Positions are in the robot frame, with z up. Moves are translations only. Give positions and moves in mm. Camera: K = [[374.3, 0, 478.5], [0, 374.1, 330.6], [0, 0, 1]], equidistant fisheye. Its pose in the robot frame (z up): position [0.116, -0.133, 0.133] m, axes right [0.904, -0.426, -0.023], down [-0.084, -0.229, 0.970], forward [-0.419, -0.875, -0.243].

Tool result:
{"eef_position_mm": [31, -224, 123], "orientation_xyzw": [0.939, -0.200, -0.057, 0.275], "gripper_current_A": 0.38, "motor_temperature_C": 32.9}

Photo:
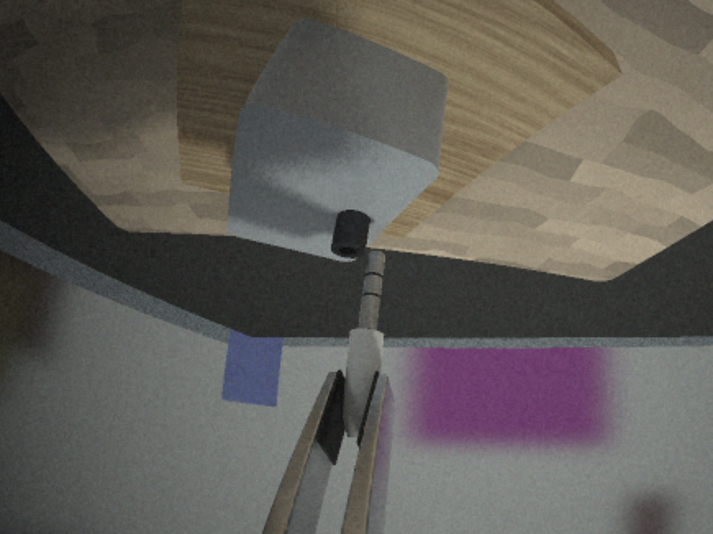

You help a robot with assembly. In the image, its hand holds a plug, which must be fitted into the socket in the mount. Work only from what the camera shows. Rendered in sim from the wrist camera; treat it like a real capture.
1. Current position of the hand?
[31, -224, 123]
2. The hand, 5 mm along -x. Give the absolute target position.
[26, -224, 123]
